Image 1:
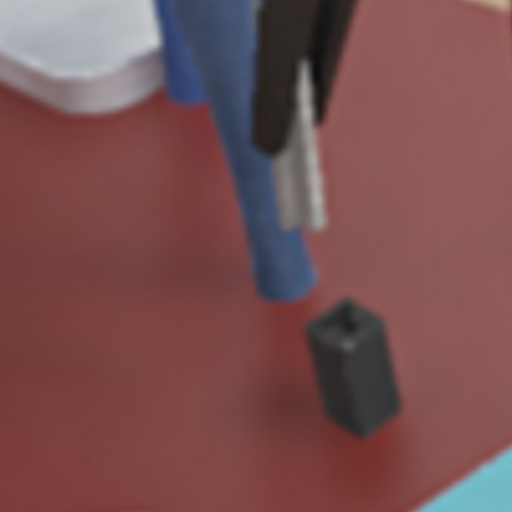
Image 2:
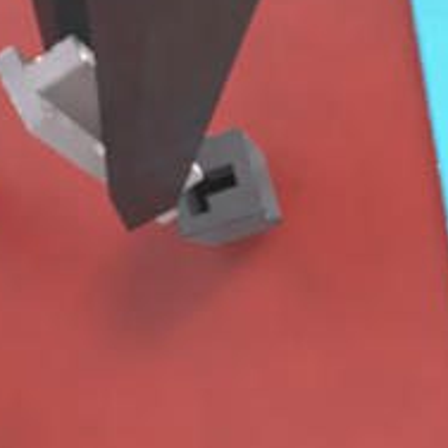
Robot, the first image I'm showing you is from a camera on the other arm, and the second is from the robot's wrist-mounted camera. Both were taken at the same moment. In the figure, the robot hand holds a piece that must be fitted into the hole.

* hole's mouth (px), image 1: (343, 322)
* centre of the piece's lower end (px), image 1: (306, 224)
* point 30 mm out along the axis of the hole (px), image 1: (318, 216)
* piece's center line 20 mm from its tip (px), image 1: (296, 142)
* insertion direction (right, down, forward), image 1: [0.09, 0.75, 0.65]
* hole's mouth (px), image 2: (209, 183)
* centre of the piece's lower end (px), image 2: (174, 184)
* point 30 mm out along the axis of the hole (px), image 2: (171, 160)
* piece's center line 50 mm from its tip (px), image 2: (50, 76)
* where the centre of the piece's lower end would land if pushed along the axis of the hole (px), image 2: (210, 203)
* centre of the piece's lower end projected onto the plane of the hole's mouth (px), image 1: (331, 328)
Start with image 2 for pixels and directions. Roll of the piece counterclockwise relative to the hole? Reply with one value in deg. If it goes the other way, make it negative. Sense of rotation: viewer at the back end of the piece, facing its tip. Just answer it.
14
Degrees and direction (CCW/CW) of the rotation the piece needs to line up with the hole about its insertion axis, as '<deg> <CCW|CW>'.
14 CW
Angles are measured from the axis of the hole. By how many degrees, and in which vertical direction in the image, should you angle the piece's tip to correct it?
5° up
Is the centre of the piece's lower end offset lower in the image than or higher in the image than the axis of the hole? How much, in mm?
lower, 3 mm
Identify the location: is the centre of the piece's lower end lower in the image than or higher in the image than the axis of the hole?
lower
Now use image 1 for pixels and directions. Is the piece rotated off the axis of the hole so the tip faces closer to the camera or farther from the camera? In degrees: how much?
closer, 3 degrees
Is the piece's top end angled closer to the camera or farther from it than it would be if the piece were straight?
It's angled farther from the camera.
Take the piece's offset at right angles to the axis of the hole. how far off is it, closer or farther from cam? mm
closer, 1 mm
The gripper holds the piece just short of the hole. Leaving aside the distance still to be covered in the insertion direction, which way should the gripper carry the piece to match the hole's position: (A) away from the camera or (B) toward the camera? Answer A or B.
A
